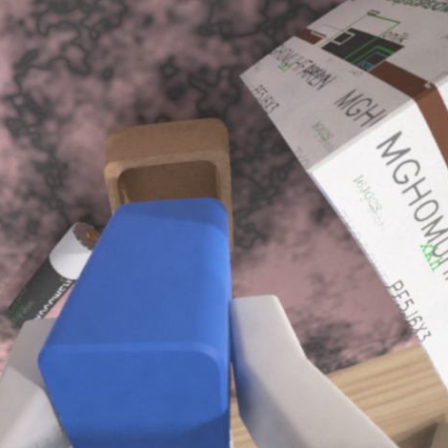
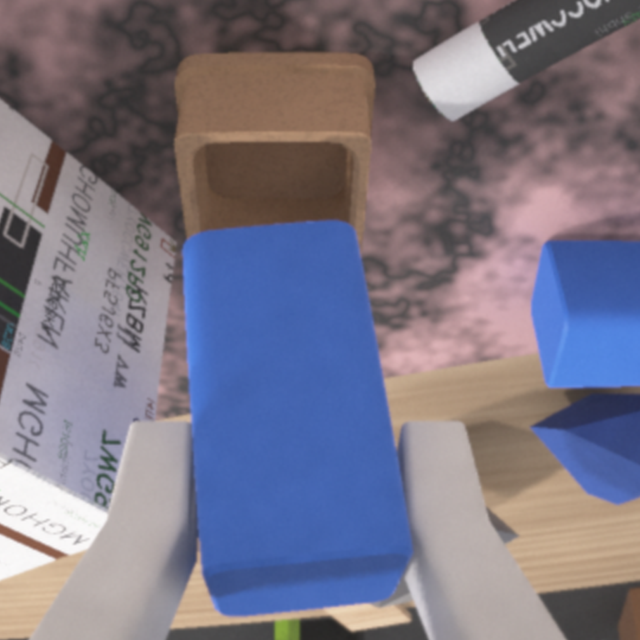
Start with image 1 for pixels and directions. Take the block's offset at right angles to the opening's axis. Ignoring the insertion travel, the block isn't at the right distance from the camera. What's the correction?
Bring it closer to the camera.
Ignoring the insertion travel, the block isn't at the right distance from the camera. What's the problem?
It's too far from the camera.
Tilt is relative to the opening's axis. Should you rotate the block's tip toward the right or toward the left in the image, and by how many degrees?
Toward the left, 7°
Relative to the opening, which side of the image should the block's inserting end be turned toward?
Left
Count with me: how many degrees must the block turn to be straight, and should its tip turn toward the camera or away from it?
6 degrees, toward the camera.
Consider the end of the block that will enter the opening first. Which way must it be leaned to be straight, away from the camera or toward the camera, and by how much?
Toward the camera, 6°
